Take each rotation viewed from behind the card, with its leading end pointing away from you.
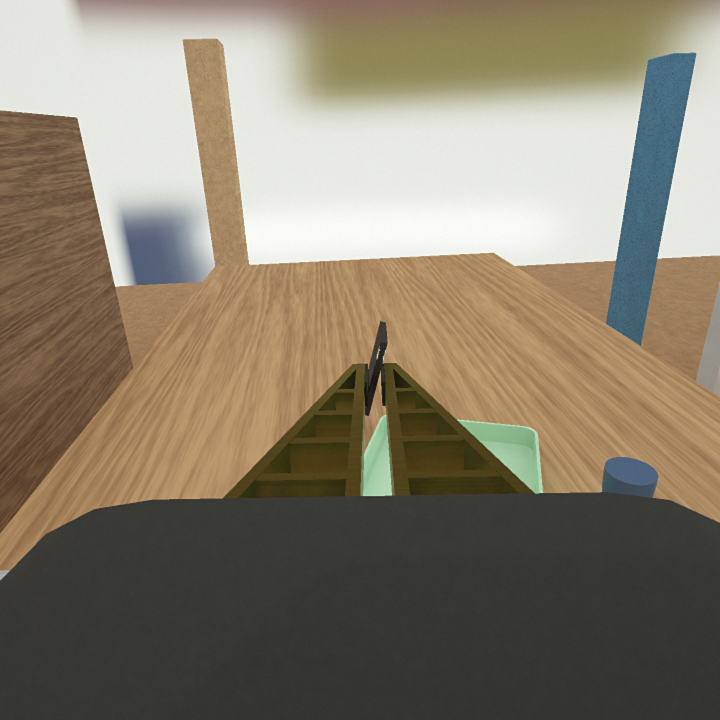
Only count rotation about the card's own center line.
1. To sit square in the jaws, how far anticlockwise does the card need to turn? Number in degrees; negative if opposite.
15
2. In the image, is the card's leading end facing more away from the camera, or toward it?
Away
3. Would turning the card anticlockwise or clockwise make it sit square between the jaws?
Anticlockwise
